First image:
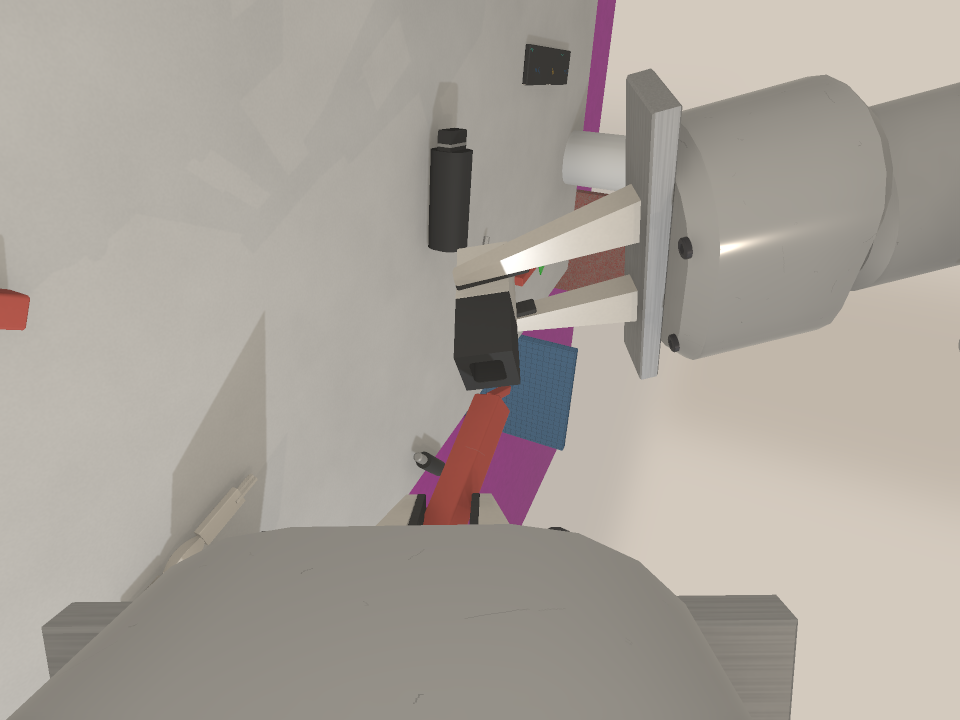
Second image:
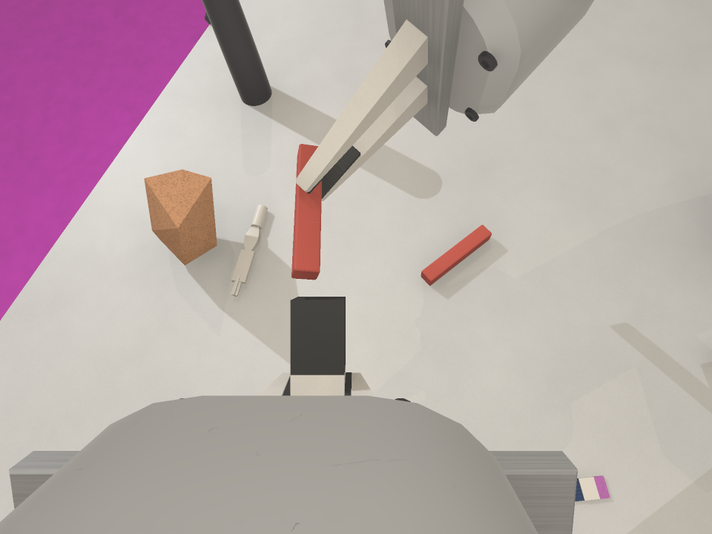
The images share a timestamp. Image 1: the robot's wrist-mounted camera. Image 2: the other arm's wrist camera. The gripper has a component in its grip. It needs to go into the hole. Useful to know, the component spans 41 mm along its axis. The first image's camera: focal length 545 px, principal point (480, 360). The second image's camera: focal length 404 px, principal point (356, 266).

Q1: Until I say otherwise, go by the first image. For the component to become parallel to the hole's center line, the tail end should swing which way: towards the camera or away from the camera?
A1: Towards
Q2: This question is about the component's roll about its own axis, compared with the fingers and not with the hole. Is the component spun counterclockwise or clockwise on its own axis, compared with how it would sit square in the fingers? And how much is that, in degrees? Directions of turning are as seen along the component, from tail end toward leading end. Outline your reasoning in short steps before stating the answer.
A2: Across its leading end, its midline runs from (480, 401) to (505, 402)
Square in the fingers, that would run from (478, 397) to (506, 406)
So it's rolled about 25° counterclockwise
Answer: 25° counterclockwise
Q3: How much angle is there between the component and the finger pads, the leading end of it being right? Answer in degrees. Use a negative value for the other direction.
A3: 20
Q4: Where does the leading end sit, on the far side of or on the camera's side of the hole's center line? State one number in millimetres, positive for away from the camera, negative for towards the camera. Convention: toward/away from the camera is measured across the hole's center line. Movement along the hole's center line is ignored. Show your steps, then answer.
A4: The first image: leading end at (492, 401), hole at (488, 371)
The second image: leading end at (305, 275), hole at (319, 298)
Let g be the gap along the axis, d the offset away from the first image's camera, and s the offset to the right in the first image
s ≈ 0.9 mm
In the first image it looks 7.3 mm out along the axis: 0.81 g + 0.59 d = 7.3
In the second image it looks -3.9 mm across the axis (right is positive): -0.96 d - 0.26 s = -3.9
Solving: g = 6.2 mm, d = 3.8 mm
Answer: 3.8
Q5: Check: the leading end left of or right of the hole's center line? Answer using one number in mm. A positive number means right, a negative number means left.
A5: 0.9
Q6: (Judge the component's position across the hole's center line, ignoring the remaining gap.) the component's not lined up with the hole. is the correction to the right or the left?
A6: to the left
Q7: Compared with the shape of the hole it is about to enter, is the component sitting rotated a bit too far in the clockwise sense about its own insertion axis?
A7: No
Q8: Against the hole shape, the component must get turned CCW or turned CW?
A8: CW
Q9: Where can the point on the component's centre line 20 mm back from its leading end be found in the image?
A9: (463, 476)
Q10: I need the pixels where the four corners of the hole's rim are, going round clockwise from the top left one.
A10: (468, 363), (501, 359), (507, 379), (475, 383)
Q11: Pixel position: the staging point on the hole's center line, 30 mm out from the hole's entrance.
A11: (489, 486)
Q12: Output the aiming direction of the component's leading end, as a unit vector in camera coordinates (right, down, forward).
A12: [0.34, -0.79, 0.50]
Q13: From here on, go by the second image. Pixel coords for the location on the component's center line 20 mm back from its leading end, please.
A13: (307, 211)
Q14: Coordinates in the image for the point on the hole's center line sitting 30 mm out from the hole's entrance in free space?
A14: (319, 189)
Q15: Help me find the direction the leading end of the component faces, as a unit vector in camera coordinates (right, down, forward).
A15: [0.01, 0.93, -0.36]
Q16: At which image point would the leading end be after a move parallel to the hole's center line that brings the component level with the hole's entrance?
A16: (305, 298)
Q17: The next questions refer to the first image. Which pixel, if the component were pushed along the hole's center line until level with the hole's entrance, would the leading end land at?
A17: (492, 380)
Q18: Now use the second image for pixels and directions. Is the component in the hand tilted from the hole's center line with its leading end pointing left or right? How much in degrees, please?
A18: 1° left
